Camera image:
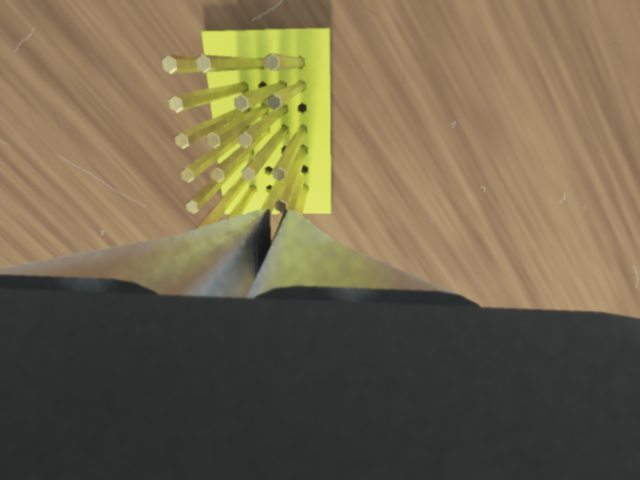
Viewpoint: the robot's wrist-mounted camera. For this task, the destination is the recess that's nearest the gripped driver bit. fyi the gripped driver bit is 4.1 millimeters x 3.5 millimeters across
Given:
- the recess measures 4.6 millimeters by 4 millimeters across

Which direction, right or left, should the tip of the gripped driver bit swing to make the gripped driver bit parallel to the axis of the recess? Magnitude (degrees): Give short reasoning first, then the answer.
Tip at (299, 178)
30 mm back along its center line: (292, 202)
If it were straight, that would be at (292, 201)
The difference has a component of 0.1 px left
At about 2.9 px/mm, that's 0.1 / 2.9 = 0.0 mm
Its rear end leans asin(0.0 / 30) = 0° that way
Final answer: 0°
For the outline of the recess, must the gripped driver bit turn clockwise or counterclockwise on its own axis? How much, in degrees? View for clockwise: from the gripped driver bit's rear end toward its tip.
Counterclockwise, 2°
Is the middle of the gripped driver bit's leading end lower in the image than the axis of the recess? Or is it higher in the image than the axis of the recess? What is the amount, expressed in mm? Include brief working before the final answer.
Tip at (299, 178), recess at (303, 169)
Gap along the axis ≈ 21.7 mm
Pushed straight in, it lands at (303, 166)
Its miss has a component of 3.3 px toward the top of the picture
Scale that way ≈ 2.14 px/mm
Offset = 3.3 / 2.14 = 1.5 mm
Final answer: Higher, 1.5 mm
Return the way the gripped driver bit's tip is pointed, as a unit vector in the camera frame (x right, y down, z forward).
[0.04, -0.42, 0.91]
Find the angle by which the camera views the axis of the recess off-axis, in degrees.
15°
